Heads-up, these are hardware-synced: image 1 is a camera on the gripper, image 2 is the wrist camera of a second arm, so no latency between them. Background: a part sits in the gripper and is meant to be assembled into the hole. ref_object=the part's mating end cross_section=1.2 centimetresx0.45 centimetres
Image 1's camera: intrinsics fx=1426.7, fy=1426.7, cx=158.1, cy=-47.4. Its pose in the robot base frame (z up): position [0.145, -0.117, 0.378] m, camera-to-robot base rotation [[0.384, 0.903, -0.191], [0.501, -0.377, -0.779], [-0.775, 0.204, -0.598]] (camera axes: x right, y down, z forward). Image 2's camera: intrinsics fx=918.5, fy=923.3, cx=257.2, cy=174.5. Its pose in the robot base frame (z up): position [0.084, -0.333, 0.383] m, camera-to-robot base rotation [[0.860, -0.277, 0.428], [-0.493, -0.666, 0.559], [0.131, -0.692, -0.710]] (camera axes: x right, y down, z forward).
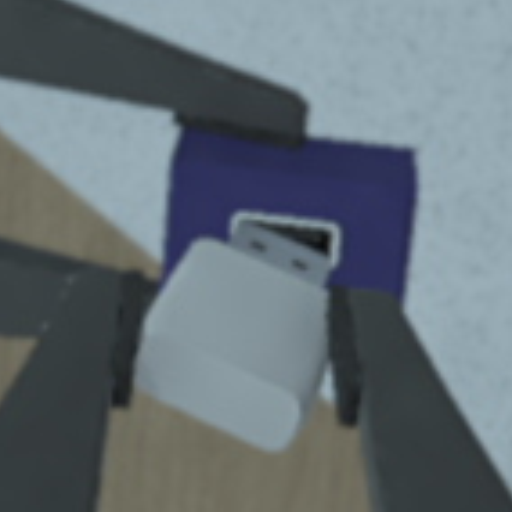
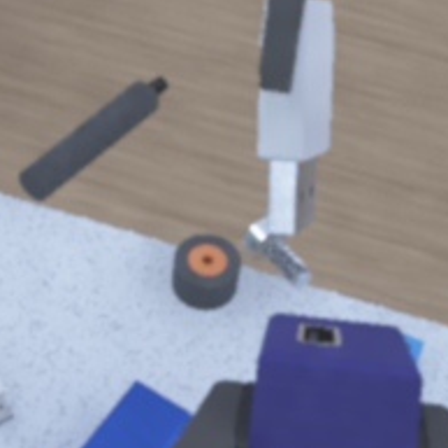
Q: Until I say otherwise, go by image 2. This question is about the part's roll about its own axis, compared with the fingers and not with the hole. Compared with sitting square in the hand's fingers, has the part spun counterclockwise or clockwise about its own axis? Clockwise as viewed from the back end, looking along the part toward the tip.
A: clockwise
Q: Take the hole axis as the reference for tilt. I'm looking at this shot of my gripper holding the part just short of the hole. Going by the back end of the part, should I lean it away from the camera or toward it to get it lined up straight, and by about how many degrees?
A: Away from the camera, 7°
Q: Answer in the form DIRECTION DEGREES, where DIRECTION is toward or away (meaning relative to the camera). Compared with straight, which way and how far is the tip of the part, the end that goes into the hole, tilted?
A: away 7
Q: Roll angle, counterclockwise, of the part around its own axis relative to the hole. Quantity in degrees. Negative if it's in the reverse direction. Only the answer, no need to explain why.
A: -15
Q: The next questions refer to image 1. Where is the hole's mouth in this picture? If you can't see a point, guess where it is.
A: (284,241)
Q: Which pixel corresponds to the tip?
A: (280,254)
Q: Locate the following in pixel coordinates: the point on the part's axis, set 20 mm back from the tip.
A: (248,322)
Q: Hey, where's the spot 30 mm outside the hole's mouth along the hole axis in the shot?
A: (270,355)
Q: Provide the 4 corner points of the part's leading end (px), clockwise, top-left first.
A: (241,218), (333,259), (320,291), (228,250)
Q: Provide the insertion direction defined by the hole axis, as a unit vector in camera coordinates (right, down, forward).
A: [0.14, -0.24, 0.96]
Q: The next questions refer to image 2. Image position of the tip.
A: (292,227)
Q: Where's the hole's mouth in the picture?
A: (319,334)
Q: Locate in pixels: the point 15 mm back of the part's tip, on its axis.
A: (295,135)
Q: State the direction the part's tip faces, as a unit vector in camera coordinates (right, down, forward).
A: [-0.03, 0.99, 0.16]
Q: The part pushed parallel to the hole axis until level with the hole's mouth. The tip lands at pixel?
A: (281,330)
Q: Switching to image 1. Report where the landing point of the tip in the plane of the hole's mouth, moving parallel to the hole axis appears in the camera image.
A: (287,198)
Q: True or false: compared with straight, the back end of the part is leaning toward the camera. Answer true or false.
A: true
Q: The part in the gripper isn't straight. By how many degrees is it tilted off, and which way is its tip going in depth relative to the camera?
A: 3°, tip away from the camera
